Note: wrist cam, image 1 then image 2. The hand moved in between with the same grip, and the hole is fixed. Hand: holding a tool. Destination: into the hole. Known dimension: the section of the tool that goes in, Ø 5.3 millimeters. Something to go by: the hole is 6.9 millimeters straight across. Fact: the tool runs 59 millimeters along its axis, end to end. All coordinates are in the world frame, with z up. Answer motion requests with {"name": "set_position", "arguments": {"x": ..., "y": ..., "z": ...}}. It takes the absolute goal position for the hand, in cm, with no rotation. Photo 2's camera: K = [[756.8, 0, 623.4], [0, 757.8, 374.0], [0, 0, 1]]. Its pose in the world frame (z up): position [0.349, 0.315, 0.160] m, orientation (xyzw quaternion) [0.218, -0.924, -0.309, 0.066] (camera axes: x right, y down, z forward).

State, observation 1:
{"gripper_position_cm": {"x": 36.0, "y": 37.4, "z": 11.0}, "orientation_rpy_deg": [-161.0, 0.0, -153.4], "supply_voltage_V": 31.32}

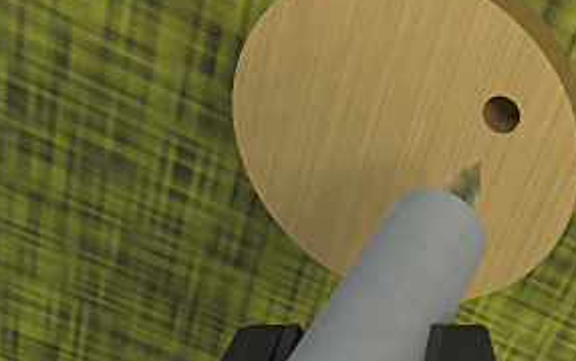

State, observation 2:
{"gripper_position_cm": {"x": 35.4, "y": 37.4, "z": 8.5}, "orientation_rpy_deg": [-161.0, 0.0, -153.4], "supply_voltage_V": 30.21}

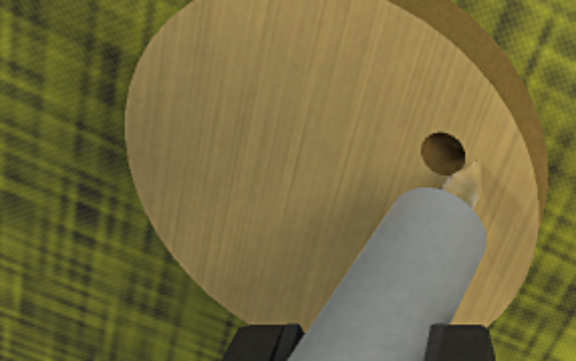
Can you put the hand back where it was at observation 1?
{"name": "set_position", "arguments": {"x": 36.0, "y": 37.4, "z": 11.0}}
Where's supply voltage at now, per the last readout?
30.21 V
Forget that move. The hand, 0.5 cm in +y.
{"name": "set_position", "arguments": {"x": 35.4, "y": 37.9, "z": 8.5}}
